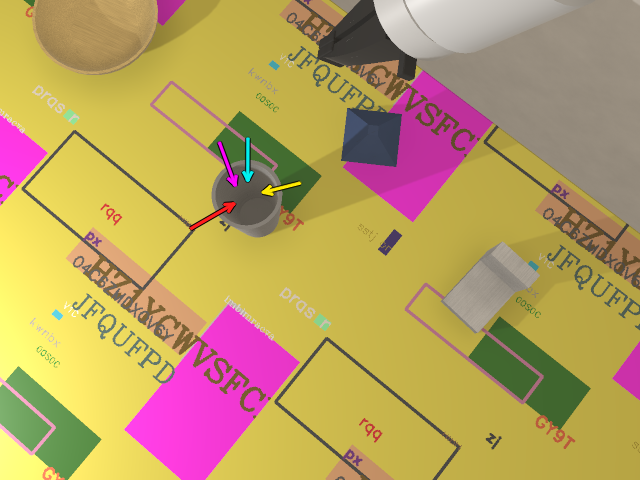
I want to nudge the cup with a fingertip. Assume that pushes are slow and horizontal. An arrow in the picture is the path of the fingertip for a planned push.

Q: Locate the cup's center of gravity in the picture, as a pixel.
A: [252, 206]
